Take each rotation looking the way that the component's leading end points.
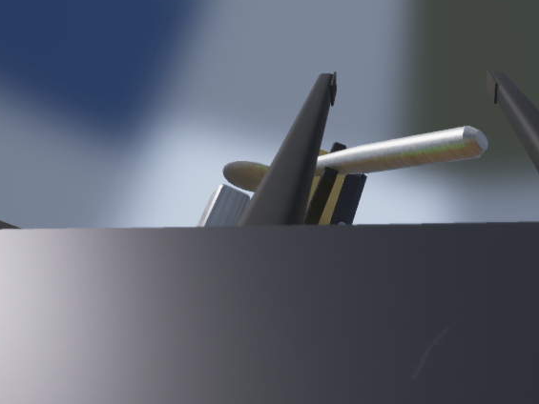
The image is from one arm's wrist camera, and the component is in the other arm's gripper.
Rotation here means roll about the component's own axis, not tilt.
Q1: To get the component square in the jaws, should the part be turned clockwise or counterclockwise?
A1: clockwise

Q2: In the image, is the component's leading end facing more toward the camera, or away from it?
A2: toward
